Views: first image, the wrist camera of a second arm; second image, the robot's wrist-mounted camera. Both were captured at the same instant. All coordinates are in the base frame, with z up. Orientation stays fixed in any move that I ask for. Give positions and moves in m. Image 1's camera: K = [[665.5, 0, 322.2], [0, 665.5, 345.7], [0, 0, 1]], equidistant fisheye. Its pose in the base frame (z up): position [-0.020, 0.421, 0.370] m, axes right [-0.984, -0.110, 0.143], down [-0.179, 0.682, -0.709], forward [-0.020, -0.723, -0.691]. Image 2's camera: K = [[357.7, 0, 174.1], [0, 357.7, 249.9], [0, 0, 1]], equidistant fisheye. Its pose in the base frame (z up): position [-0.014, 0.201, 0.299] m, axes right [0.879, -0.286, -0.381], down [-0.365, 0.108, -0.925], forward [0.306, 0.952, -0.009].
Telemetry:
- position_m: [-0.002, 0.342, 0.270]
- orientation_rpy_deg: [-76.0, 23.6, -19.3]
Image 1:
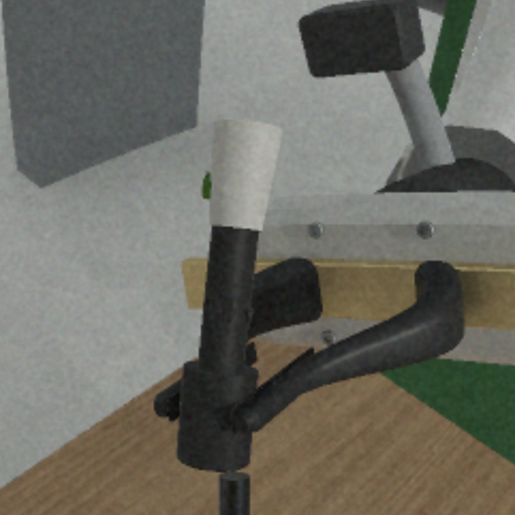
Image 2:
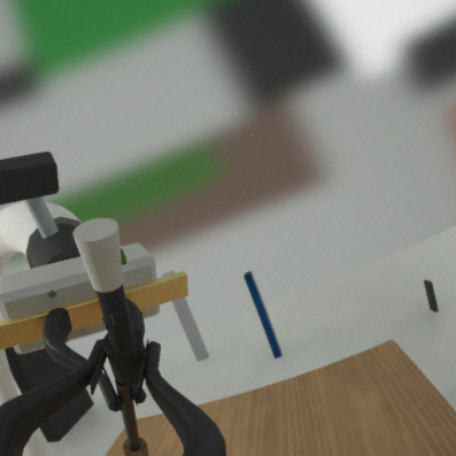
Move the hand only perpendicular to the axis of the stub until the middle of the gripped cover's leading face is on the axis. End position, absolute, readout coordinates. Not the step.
[-0.006, 0.341, 0.270]
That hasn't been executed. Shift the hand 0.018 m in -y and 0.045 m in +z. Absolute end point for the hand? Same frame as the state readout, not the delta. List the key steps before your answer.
Now at [-0.002, 0.342, 0.270]
Move by [0.000, -0.018, 0.045]
x: -0.002 + 0.000 = -0.002
y: 0.342 - 0.018 = 0.324
z: 0.270 + 0.045 = 0.315
Answer: [-0.002, 0.324, 0.315]
